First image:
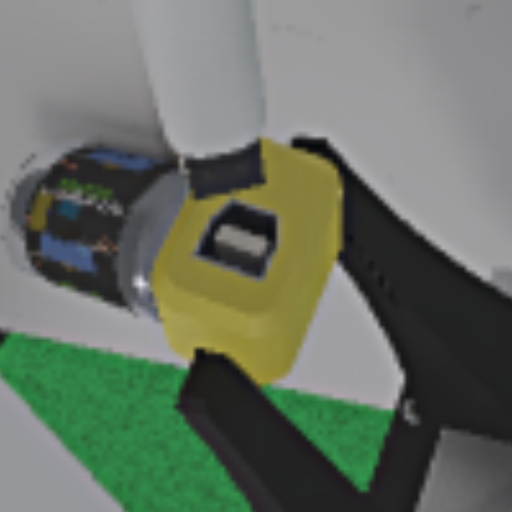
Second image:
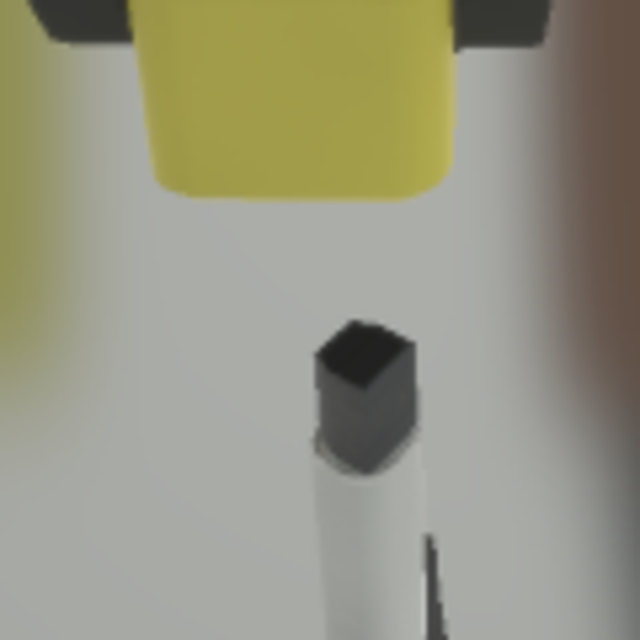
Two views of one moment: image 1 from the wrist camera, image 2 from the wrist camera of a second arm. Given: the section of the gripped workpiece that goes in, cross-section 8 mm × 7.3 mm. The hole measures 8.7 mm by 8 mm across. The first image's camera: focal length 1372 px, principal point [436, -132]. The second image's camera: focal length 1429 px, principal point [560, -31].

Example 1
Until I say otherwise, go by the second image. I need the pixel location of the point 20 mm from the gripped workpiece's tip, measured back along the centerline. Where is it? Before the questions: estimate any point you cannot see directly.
[368, 487]

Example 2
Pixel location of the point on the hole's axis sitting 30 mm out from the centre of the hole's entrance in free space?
[347, 394]

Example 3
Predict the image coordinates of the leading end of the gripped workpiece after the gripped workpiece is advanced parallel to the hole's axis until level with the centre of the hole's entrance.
[350, 148]

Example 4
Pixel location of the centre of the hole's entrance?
[333, 148]

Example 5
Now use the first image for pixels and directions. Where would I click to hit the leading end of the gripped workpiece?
[224, 164]

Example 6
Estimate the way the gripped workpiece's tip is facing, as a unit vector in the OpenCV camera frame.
[-0.03, 0.61, 0.79]

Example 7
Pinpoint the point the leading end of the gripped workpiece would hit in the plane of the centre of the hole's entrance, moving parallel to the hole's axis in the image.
[235, 247]

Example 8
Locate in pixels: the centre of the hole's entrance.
[241, 237]

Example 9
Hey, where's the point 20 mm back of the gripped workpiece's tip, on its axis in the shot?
[206, 75]

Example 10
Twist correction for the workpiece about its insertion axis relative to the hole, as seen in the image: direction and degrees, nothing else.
clockwise 35°

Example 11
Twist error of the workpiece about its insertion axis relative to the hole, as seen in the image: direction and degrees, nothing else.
counterclockwise 35°

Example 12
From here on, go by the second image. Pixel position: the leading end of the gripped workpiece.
[360, 350]

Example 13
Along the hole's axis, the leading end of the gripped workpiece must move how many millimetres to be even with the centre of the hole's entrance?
24.3 mm

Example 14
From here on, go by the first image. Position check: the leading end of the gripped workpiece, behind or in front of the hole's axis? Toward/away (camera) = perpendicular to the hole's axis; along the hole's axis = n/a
in front

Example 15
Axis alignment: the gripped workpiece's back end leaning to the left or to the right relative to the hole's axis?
left

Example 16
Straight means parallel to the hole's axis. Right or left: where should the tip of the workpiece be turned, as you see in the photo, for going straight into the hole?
left

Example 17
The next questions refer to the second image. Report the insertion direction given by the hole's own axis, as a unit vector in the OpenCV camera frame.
[0.03, -0.87, -0.49]

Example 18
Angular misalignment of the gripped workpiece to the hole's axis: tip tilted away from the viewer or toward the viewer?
toward

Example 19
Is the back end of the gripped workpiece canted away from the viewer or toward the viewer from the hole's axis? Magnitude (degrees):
2° away
